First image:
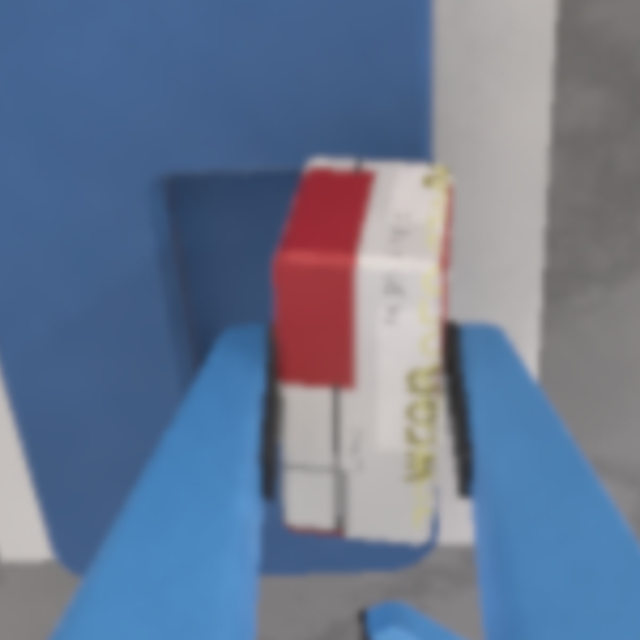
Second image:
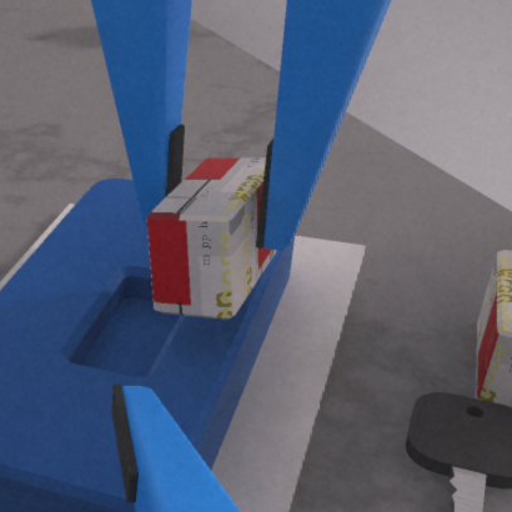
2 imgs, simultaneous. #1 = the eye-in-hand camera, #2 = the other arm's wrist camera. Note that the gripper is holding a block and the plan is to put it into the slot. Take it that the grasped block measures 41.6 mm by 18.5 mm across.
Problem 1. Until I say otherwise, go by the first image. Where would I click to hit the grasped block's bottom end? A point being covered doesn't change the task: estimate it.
(377, 299)
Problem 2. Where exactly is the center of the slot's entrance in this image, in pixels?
(247, 305)
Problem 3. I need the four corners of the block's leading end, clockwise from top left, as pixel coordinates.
(312, 161), (446, 168), (436, 422), (317, 413)
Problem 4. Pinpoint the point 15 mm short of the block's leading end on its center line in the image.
(364, 367)
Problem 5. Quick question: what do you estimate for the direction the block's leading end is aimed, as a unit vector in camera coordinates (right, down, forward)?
[0.13, -0.53, 0.84]
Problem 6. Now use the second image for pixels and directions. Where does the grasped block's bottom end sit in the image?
(219, 279)
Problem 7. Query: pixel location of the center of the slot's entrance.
(134, 316)
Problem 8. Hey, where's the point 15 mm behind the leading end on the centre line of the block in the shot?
(217, 220)
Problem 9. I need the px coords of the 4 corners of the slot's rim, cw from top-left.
(126, 268), (196, 280), (144, 373), (65, 356)
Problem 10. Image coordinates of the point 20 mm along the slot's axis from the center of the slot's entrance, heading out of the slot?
(135, 244)
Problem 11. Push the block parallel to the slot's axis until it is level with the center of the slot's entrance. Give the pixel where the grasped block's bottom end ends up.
(216, 313)
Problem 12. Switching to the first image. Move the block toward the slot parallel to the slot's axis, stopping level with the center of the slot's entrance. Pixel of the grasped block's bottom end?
(375, 255)
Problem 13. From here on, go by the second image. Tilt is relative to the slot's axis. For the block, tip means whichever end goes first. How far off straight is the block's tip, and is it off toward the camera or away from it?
7.5°, toward the camera
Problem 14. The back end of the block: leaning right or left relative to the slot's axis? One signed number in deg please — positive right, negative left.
-5.7
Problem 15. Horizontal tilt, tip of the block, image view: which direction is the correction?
Left
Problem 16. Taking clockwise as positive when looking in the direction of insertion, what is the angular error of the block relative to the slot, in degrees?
2.4°
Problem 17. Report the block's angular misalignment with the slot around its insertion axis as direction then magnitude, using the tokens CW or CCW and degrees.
CW 2.4
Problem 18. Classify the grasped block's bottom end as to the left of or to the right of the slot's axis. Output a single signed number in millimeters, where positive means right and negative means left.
19.8
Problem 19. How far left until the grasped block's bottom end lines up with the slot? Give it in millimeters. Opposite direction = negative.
19.8
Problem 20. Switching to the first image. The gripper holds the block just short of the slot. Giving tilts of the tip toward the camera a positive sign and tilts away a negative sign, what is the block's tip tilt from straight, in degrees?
-5.0°
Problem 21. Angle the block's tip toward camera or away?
toward
